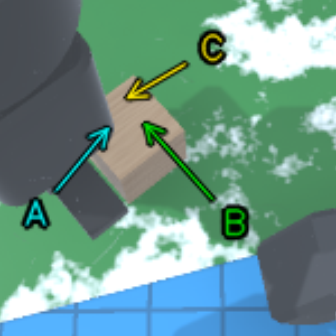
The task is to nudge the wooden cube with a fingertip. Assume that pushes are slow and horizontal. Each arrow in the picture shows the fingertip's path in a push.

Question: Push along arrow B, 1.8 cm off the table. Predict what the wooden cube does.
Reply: It slides, and turns counterclockwise by about 35° (seen from above).
